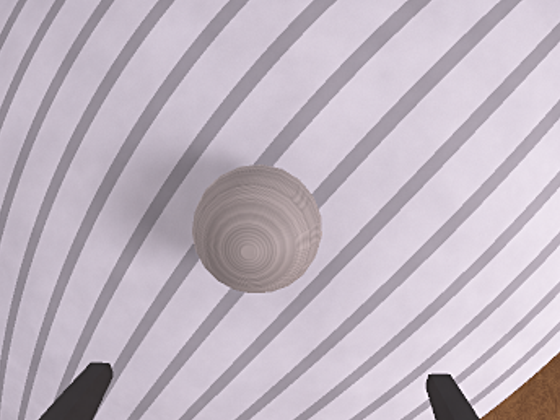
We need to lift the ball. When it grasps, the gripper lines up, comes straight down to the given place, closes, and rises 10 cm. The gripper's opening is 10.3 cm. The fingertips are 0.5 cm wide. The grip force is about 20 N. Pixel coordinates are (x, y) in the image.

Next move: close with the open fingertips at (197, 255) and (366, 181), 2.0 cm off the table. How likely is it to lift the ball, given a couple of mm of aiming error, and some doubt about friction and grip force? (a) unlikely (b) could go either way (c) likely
c
